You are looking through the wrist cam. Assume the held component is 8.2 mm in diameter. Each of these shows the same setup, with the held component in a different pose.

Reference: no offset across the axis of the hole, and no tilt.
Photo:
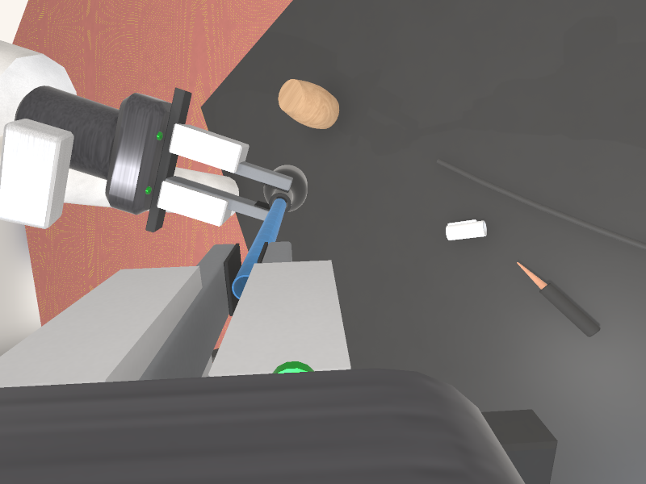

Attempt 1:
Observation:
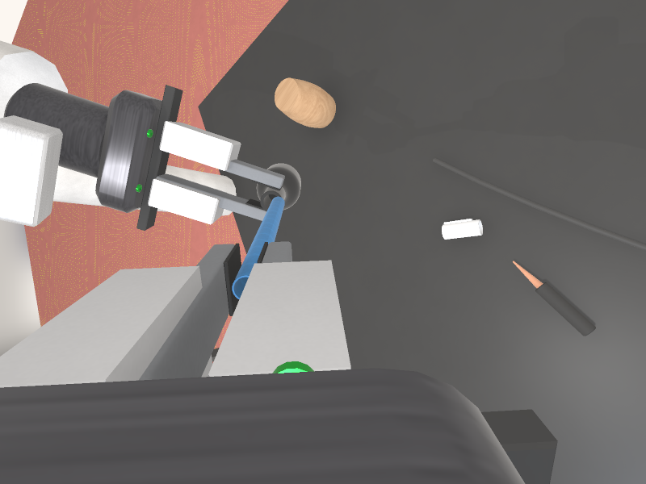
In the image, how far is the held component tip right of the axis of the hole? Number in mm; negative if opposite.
4.5

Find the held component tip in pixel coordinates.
x=278, y=203

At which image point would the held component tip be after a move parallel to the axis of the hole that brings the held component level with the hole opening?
x=278, y=202

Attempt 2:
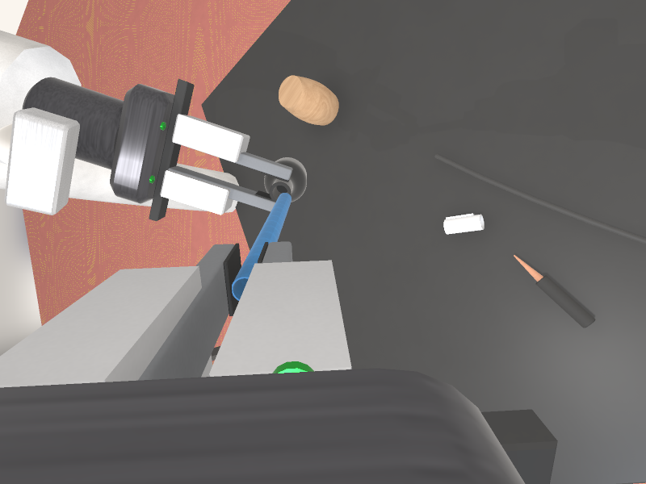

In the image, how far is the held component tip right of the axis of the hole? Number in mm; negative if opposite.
3.7

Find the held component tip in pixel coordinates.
x=285, y=199

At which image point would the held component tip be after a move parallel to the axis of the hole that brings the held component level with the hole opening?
x=286, y=196

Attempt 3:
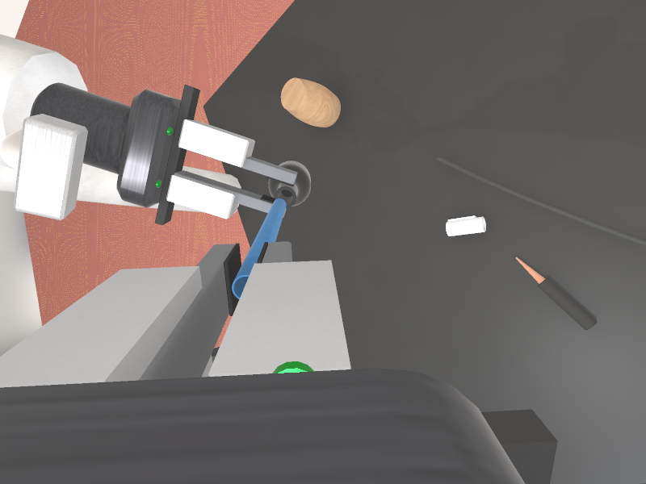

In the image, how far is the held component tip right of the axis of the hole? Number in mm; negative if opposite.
-3.0

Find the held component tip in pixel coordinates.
x=279, y=204

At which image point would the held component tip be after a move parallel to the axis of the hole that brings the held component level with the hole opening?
x=281, y=201

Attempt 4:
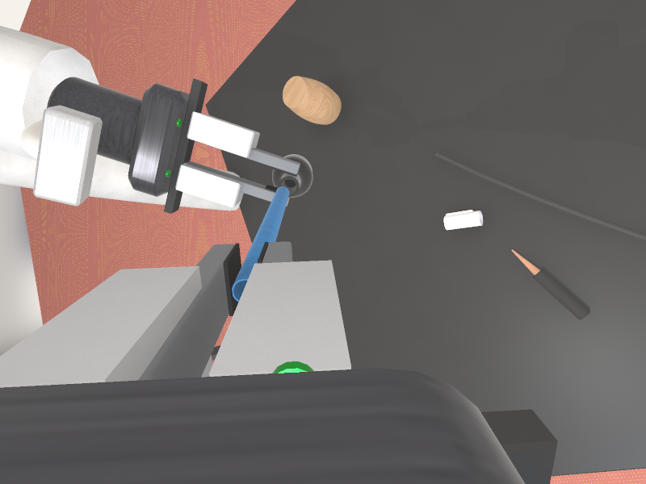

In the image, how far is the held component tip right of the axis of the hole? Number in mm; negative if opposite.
-2.5

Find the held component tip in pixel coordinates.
x=282, y=192

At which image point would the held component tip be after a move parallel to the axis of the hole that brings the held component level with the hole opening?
x=285, y=187

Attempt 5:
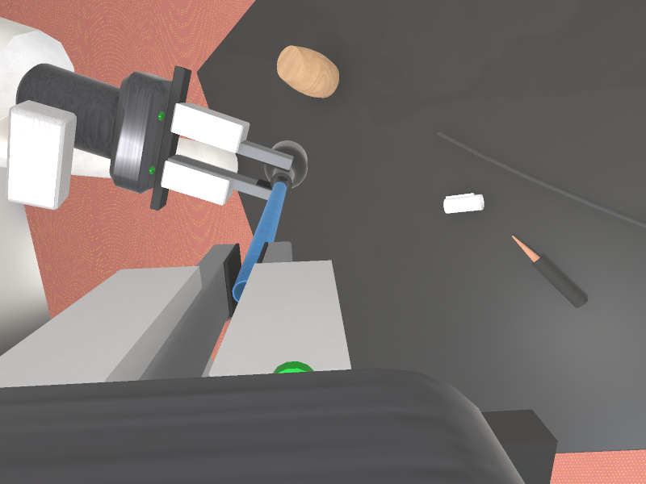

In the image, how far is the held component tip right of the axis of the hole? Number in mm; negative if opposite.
0.0

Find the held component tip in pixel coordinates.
x=279, y=188

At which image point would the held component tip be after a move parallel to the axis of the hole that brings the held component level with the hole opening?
x=281, y=183

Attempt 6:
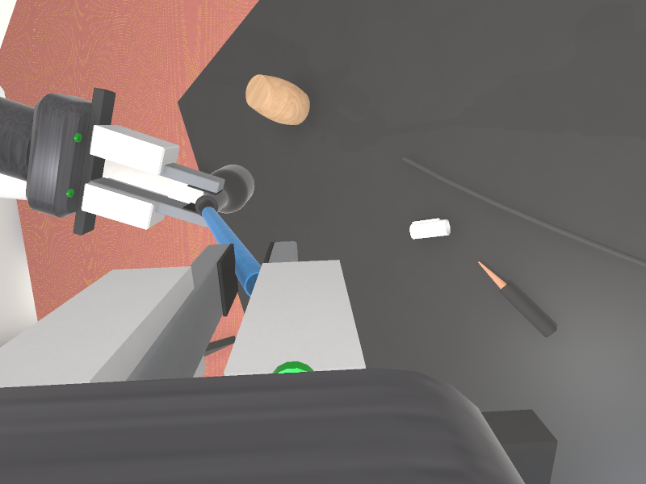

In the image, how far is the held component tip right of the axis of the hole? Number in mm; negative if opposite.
3.1

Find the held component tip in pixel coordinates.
x=208, y=213

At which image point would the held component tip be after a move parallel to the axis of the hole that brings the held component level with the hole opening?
x=211, y=210
